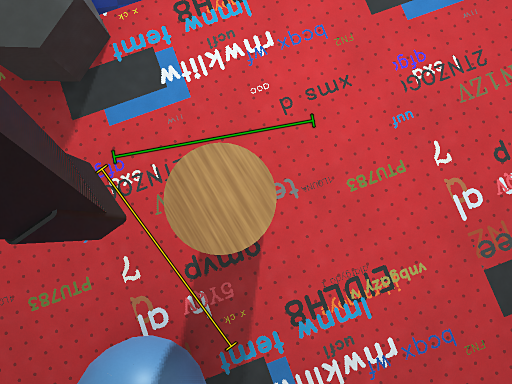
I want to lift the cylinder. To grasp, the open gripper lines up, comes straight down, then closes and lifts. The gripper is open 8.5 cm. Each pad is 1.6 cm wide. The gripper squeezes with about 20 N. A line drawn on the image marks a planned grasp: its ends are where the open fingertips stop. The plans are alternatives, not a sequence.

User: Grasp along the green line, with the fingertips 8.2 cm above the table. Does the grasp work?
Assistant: No

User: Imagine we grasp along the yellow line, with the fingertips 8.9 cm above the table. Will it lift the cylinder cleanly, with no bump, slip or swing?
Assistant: No.
